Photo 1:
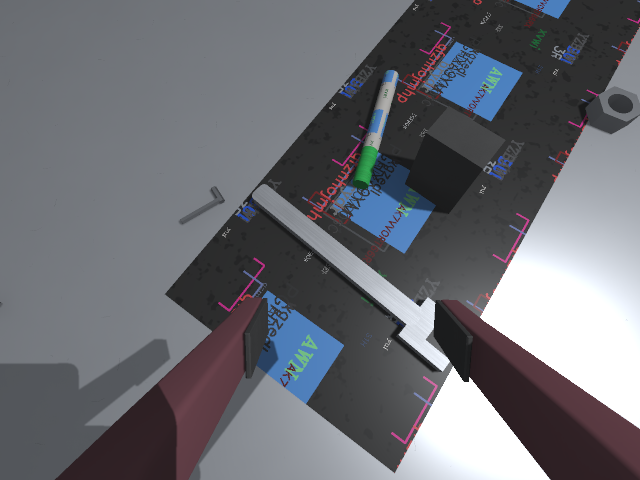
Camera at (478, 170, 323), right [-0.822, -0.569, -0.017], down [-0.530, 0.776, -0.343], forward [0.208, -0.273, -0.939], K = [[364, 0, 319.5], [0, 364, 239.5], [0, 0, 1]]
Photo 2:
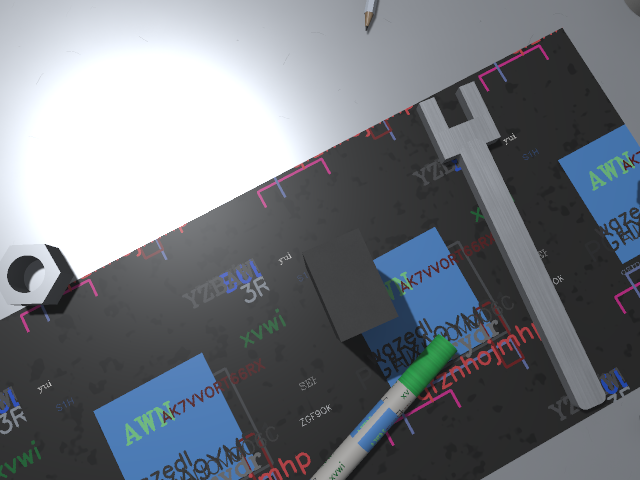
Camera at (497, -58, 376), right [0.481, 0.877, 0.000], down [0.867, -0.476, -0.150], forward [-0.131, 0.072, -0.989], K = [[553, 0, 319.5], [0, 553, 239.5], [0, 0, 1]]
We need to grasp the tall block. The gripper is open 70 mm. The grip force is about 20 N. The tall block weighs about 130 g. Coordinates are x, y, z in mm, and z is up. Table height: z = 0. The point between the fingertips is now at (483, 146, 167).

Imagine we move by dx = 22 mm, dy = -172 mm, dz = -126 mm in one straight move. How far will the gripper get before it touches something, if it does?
About 165 mm
